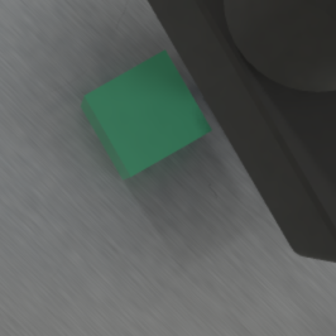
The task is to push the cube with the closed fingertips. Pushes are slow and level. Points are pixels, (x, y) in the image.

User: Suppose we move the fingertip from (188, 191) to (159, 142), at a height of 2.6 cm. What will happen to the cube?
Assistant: It slides along with almost no turn.
